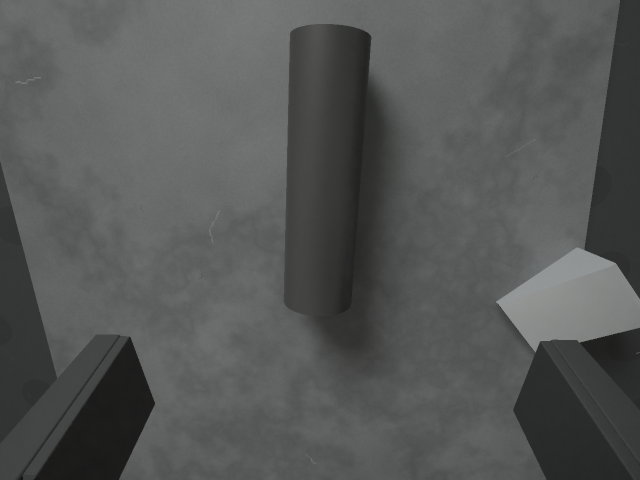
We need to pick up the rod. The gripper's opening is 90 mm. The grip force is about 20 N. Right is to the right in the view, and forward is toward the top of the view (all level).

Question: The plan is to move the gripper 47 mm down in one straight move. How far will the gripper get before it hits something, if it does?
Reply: All the way

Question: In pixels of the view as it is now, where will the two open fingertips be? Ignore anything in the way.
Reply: [209, 293] and [456, 295]

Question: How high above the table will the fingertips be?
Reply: 33 mm
